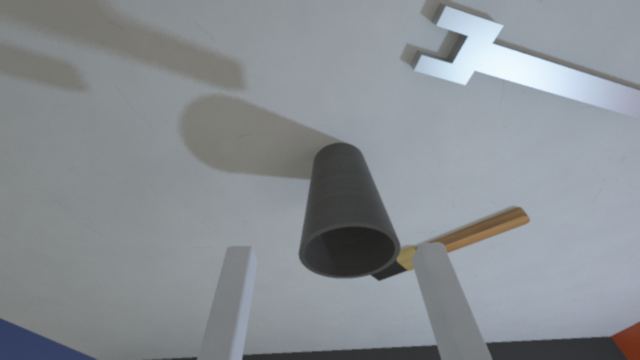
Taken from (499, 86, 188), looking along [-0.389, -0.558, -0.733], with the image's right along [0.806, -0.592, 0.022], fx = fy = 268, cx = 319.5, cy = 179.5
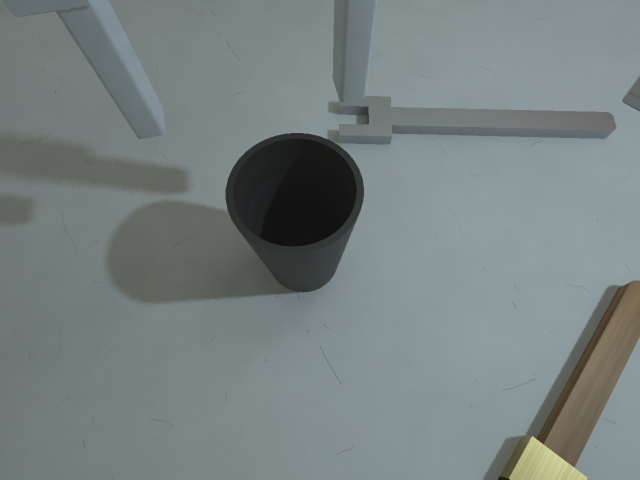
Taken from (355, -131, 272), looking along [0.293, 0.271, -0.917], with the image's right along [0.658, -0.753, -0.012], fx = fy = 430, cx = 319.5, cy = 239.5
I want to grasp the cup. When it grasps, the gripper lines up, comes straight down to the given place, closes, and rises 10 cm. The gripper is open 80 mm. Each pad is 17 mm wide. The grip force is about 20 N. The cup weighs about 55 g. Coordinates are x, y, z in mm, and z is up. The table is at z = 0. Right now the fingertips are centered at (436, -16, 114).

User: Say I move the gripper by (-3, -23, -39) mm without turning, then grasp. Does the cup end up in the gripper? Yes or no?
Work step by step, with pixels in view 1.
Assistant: Open fingertips: (287, 217) and (407, 216)
Their height above the table: 75 mm
Way in: clear.
The fingers overlap it by 18 mm from their tips.
Width at the pads: 62 mm
Once gripped, the pads press on it about 5° from head-on.
Weight: about 55 g
Center of mass: (343, 200), 16 mm horizontally from the middle of where it's gripped
The pads can hold that.
Answer: Yes

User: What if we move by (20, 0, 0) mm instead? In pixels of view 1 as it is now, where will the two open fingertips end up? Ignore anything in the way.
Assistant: (285, 239) and (453, 237)

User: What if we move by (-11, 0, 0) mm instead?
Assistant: (240, 261) and (393, 258)

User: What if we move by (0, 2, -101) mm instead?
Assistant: (273, 137) and (376, 136)

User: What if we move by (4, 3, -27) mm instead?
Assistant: (264, 208) and (405, 206)

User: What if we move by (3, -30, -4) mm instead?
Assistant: (298, 268) and (436, 265)

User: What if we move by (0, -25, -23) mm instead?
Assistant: (291, 238) and (419, 236)

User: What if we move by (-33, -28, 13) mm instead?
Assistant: (246, 313) and (385, 310)

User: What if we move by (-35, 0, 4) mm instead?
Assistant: (208, 282) and (356, 279)
